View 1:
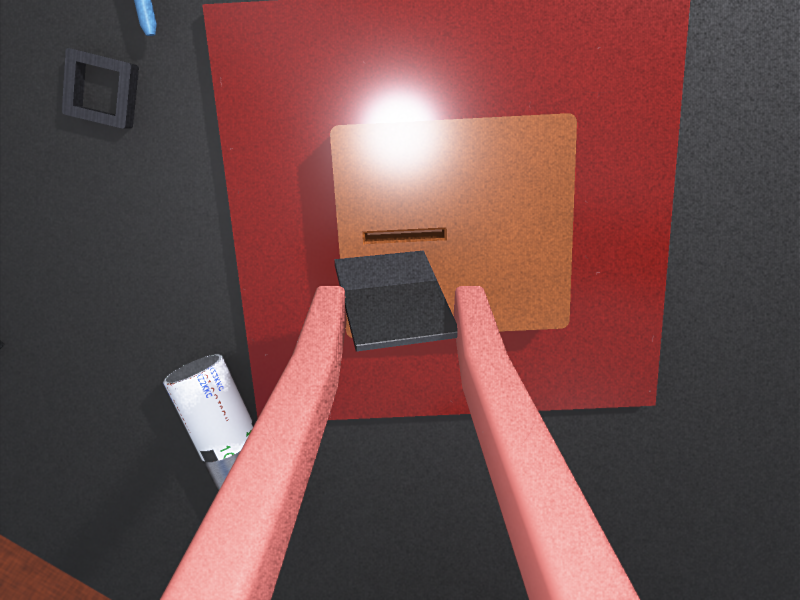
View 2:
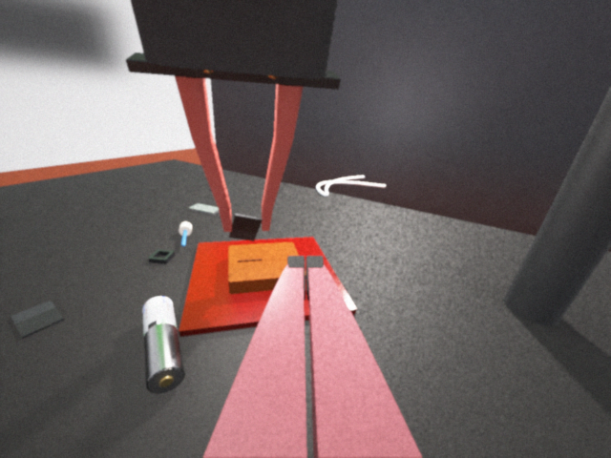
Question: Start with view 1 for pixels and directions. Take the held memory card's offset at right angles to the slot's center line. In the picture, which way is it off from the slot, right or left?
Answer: left
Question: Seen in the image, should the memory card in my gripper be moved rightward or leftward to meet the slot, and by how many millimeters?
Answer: Rightward, 6.9 mm
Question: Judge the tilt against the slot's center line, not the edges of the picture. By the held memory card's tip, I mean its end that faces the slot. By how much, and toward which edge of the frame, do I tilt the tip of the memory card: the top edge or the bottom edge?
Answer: 24° toward the bottom edge
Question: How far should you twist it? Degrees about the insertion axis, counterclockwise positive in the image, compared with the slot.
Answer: +3
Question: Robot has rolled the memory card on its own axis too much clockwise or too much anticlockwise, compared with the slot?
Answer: clockwise
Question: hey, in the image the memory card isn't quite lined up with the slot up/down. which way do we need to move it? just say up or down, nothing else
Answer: up
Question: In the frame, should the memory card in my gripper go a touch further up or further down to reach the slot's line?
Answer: up
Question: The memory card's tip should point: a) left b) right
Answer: b
